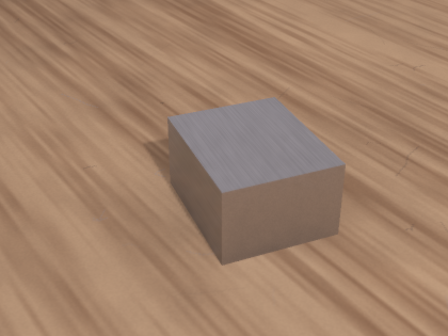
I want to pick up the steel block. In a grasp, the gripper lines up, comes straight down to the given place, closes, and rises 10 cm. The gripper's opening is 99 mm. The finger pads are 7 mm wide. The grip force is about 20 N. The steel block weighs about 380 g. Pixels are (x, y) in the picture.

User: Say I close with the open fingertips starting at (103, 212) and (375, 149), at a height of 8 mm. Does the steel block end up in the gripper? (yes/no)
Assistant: yes
